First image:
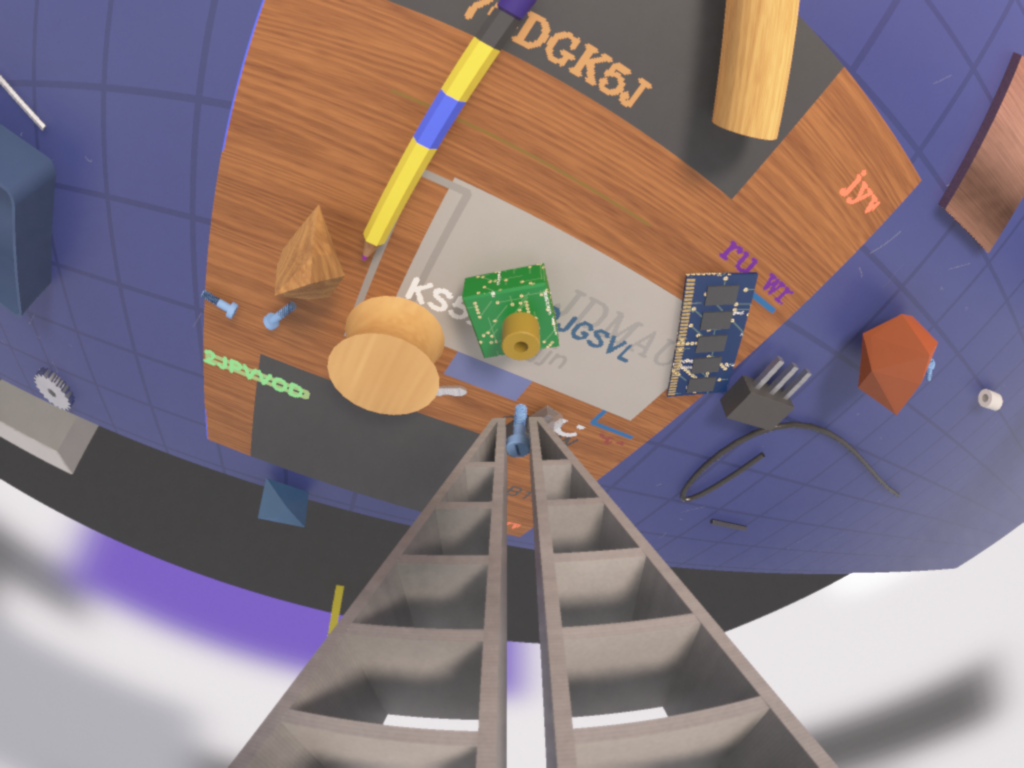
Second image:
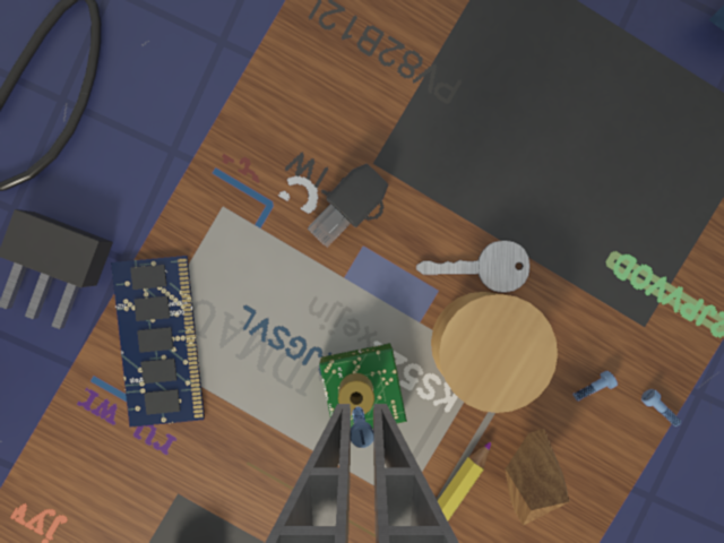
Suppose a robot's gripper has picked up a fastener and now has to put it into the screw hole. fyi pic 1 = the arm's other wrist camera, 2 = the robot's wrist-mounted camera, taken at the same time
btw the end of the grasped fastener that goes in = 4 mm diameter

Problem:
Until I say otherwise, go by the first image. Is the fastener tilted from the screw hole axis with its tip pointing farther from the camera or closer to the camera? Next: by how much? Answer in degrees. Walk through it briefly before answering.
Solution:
If it were straight, the fastener would be seen about 50° from end-on
It's seen about 44° from end-on
Its rear end leans 50 - 44 = 6° closer to the camera, so its tip points farther from the camera
Answer: farther, 6°
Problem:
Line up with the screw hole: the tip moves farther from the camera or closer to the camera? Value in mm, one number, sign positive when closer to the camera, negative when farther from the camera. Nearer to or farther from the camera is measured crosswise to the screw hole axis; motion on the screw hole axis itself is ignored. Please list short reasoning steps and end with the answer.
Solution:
The first image: tip at x=521, y=408, screw hole at x=521, y=347
The second image: tip at x=357, y=411, screw hole at x=356, y=398
Let g be the gap along the axis, d the offset away from the first image's camera, and s the offset to the right in the first image
s ≈ -0.1 mm
In the first image it looks 20.5 mm out along the axis: 0.67 g + 0.74 d = 20.5
In the second image it looks 4.6 mm out along the axis: 0.28 g - 0.96 d - 0.05 s = 4.6
Solving: g = 27.1 mm, d = 3.1 mm
Answer: +3.1
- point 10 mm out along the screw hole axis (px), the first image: x=521, y=365
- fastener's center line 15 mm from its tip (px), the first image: x=518, y=441
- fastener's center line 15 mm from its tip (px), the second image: x=361, y=431
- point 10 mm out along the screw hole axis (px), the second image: x=356, y=405
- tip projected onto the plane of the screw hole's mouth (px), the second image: x=356, y=390
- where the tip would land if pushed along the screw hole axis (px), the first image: x=520, y=353
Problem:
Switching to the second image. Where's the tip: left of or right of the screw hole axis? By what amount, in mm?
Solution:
right, 0.3 mm
